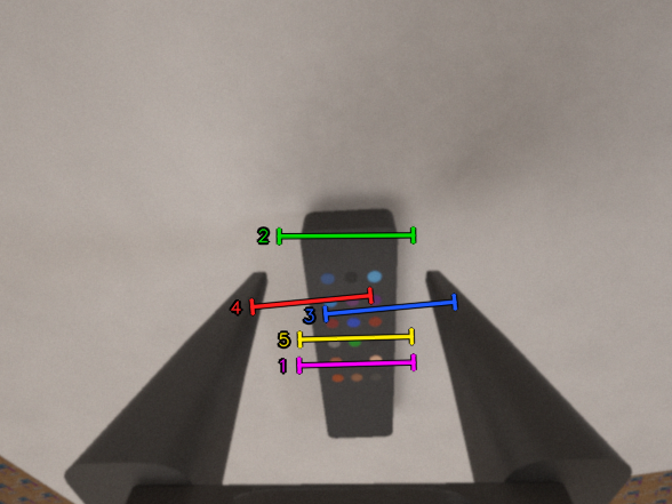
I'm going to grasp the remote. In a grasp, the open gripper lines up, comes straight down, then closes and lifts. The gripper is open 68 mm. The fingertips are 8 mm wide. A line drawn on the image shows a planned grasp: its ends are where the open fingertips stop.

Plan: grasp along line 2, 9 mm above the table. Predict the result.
It's held firmly, and lifts cleanly.
